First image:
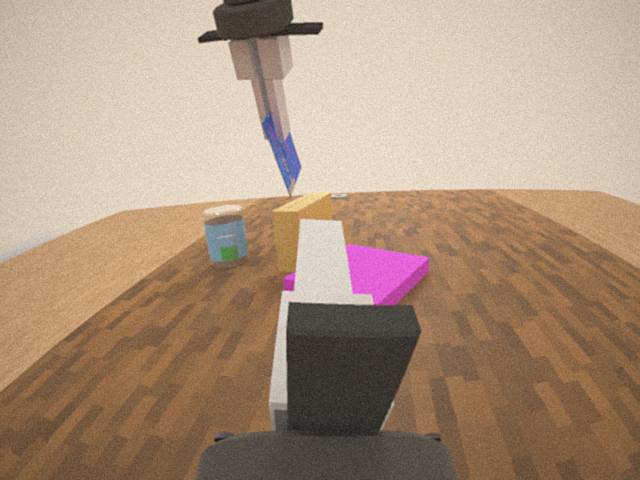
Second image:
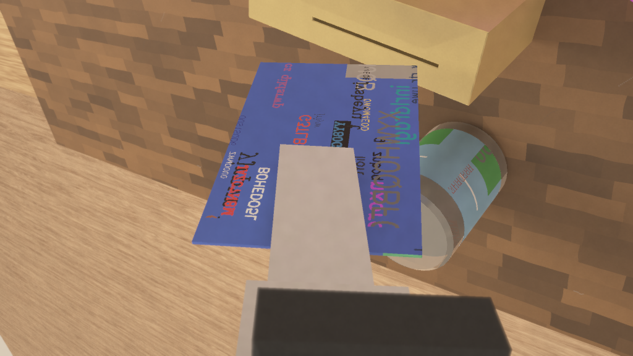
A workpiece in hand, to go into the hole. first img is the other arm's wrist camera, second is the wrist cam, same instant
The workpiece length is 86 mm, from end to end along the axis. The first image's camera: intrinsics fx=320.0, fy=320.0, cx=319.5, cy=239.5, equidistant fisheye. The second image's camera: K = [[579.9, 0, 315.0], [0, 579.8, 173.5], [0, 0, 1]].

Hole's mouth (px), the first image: (298, 202)
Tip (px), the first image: (296, 181)
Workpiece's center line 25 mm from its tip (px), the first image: (289, 162)
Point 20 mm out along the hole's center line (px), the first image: (296, 184)
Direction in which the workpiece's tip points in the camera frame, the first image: [0.23, 0.68, 0.69]
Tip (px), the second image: (337, 64)
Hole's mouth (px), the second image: (372, 41)
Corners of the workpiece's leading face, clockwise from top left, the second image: (264, 62), (412, 65), (412, 67), (264, 64)
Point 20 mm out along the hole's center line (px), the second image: (341, 61)
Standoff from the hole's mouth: 23 mm
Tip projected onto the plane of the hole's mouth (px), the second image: (372, 41)
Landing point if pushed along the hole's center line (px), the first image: (298, 202)
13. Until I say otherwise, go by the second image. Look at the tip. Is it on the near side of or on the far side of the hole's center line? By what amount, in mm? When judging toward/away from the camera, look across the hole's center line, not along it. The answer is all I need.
0 mm
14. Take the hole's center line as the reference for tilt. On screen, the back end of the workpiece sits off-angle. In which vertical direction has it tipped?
Down
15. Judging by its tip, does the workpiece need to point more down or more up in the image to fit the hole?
down
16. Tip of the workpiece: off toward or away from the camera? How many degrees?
Away, 21°
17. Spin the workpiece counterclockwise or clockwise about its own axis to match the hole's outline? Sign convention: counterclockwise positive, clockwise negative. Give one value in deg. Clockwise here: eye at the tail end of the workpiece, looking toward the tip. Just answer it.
-6
